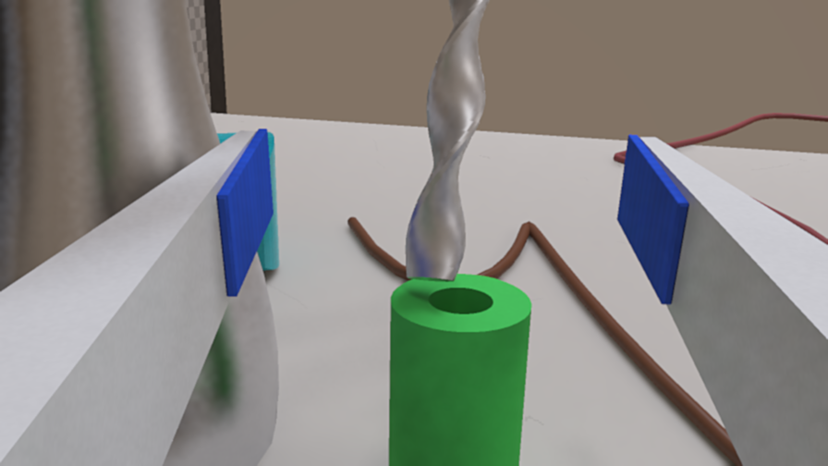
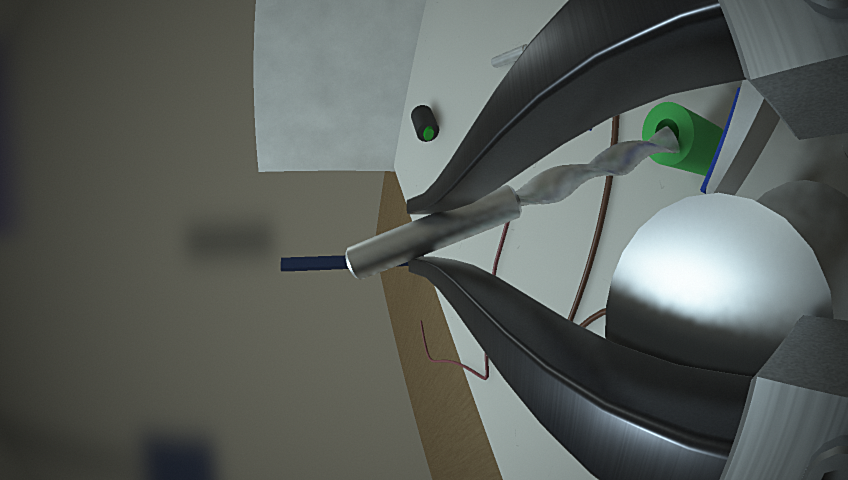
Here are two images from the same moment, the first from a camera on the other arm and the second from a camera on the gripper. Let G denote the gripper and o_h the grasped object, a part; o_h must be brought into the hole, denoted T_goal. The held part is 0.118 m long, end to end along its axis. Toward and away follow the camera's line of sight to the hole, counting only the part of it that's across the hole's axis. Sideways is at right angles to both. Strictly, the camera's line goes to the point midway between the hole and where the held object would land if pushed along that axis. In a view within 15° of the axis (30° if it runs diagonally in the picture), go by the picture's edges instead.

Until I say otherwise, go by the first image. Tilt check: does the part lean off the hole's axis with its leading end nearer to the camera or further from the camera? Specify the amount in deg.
29° nearer
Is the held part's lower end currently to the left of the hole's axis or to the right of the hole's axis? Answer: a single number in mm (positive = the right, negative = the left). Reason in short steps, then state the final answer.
Leading end at (430, 279), hole at (460, 300)
Gap along the axis ≈ 3.3 mm
Pushed straight in, it lands at (429, 296)
Its miss has a component of 31.1 px to the left
Scale that way ≈ 5.72 px/mm
Offset = 31.1 / 5.72 = 5.4 mm
Answer: -5.4
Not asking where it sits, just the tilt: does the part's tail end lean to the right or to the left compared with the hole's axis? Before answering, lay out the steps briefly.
Leading end at (430, 279)
30 mm back along its center line: (453, 114)
If it were straight, that would be at (435, 107)
The difference has a component of 17.8 px to the right
At about 5.86 px/mm, that's 17.8 / 5.86 = 3.0 mm
Its tail end leans asin(3.0 / 30) = 6° that way, so its leading end points to the left
Answer: right
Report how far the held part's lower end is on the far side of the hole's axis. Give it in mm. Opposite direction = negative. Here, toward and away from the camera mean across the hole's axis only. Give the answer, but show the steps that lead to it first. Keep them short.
The first image: leading end at (430, 279), hole at (460, 300)
The second image: leading end at (672, 139), hole at (666, 133)
Let g be the gap along the axis, d the offset away from the first image's camera, and s the offset to the right in the first image
s ≈ -5.4 mm
In the first image it looks 3.4 mm out along the axis: 0.91 g + 0.41 d + 0.01 s = 3.4
In the second image it looks 1.5 mm across the axis (down is positive): 1.0 d - 0.09 s = 1.5
Solving: g = 3.3 mm, d = 1.0 mm
Answer: 1.0
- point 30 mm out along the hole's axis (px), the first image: (468, 130)
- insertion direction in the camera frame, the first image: [-0.02, 0.94, 0.34]
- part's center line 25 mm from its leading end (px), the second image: (622, 158)
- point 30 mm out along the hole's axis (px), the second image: (619, 116)
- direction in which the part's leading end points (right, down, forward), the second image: [0.93, -0.37, -0.05]
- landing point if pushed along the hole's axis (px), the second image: (676, 141)
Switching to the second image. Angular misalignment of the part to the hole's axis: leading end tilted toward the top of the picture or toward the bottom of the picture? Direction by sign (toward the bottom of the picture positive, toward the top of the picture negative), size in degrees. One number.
-28
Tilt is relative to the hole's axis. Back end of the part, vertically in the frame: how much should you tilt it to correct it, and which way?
28°, up
